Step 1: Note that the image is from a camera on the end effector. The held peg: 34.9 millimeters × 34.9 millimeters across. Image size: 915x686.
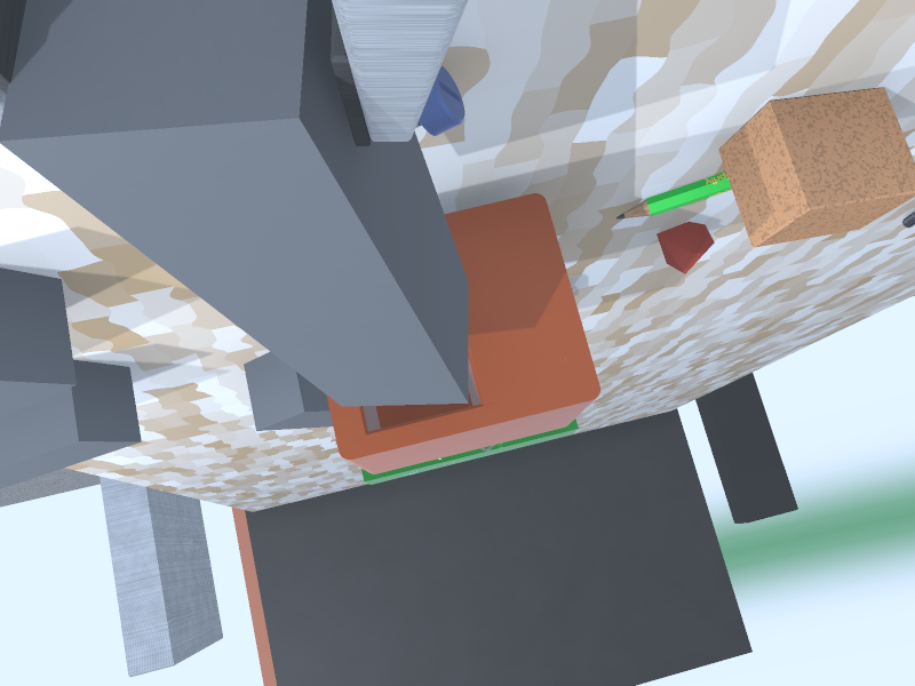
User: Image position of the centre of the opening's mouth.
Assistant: [411, 362]

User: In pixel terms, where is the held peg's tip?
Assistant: [406, 343]

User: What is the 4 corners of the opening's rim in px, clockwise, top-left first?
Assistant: [343, 321], [453, 295], [480, 403], [368, 431]

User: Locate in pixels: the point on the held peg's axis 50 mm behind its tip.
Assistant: [359, 277]

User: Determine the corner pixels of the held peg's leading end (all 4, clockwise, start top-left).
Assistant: [347, 287], [468, 281], [468, 403], [342, 406]

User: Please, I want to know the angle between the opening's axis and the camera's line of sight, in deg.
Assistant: 12°

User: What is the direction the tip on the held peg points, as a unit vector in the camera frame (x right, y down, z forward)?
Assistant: [0.14, 0.29, 0.95]

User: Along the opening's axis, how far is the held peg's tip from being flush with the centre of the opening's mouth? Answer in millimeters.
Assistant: Hard to tell from nearly end-on: probably 23 to 49 mm. A look from the side would settle it.

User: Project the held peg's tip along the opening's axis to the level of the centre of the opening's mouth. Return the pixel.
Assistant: [411, 362]

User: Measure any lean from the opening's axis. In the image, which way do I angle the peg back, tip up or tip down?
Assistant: Tip up

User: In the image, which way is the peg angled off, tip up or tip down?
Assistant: Tip down

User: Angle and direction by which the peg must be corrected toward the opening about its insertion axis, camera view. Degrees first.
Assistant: 14° counterclockwise
